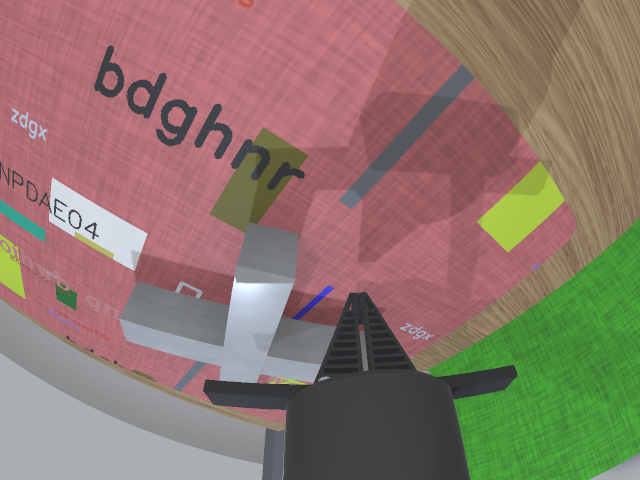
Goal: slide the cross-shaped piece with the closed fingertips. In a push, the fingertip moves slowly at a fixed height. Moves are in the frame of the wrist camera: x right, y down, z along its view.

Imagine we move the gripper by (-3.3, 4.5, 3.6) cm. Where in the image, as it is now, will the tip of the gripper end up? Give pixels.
(297, 354)

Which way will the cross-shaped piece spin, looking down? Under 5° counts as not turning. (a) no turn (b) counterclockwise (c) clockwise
c
